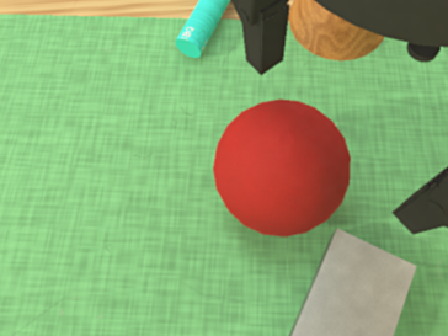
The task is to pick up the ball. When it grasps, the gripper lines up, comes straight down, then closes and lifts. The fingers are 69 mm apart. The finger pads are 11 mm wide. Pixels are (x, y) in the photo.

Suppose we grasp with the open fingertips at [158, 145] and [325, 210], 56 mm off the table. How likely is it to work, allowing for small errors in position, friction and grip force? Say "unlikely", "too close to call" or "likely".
unlikely
